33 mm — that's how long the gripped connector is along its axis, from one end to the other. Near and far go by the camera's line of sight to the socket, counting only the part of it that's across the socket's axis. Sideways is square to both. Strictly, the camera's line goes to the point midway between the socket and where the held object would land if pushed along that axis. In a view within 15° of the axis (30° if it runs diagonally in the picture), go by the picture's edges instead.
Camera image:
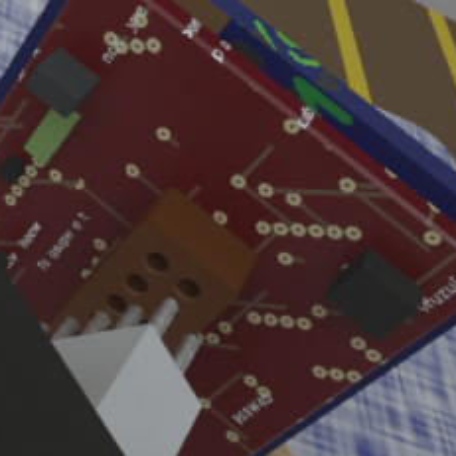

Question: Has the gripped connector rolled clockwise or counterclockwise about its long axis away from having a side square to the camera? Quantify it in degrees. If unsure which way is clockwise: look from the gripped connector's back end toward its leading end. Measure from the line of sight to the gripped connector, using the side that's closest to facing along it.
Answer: 33 deg clockwise
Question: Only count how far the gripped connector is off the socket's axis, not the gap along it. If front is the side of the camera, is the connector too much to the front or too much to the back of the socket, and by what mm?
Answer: Too much to the front, 5.0 mm.
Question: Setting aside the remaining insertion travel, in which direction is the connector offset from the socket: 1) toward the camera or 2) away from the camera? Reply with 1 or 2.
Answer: 1
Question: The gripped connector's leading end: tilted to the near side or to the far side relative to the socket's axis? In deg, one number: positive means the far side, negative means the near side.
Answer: -3
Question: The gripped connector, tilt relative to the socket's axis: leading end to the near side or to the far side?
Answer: near side
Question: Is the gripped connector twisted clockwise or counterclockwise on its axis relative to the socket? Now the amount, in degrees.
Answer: 26 deg clockwise
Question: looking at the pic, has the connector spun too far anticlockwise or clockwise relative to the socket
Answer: clockwise
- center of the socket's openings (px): (131, 317)
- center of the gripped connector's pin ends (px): (113, 334)
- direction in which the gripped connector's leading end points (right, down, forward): [0.50, -0.47, 0.73]
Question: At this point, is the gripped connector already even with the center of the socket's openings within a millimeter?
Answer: no
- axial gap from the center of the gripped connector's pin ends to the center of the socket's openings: 8.9 mm
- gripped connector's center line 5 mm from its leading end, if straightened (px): (96, 360)
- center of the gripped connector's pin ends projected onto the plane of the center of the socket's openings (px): (141, 291)
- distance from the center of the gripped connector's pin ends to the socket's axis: 5.0 mm
